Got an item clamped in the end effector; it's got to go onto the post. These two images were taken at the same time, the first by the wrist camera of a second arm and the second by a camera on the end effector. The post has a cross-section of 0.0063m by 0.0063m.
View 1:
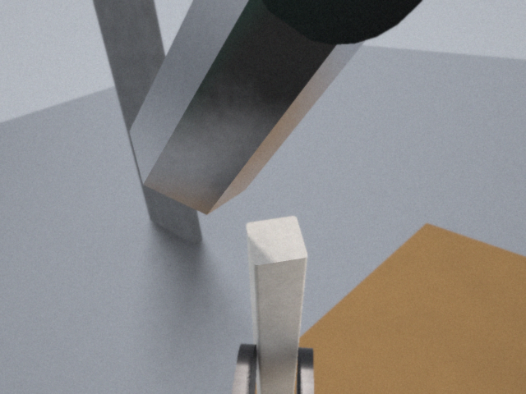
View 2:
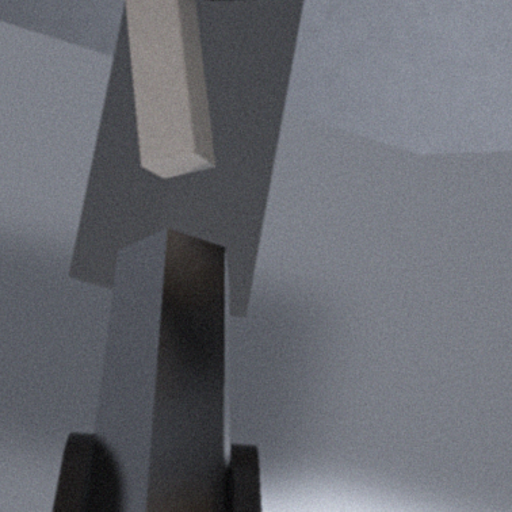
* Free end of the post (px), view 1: (275, 239)
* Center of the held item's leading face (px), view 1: (188, 163)
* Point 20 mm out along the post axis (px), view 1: (277, 103)
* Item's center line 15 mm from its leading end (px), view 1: (255, 59)
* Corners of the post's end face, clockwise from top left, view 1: (245, 223), (296, 215), (308, 257), (254, 265)
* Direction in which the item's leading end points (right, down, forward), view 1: [-0.50, 0.59, 0.63]
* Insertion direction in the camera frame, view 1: [0.01, 0.67, 0.74]
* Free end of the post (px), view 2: (179, 166)
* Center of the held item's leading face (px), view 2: (174, 266)
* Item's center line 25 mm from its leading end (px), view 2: (161, 471)
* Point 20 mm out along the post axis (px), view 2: (199, 355)
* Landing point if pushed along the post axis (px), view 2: (166, 192)
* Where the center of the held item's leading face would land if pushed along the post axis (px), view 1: (197, 215)

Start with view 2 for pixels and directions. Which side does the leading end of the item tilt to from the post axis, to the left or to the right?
Right

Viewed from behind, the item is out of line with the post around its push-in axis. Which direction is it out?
Clockwise

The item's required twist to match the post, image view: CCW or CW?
CCW

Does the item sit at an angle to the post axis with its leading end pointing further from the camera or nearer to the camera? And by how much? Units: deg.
Further, 30°

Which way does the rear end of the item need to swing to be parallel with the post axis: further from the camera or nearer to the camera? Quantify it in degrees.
Further, 30°

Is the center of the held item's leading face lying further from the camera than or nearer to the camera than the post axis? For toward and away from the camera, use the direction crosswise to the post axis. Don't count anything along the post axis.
Further

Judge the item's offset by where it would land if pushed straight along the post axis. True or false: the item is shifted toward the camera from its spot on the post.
False
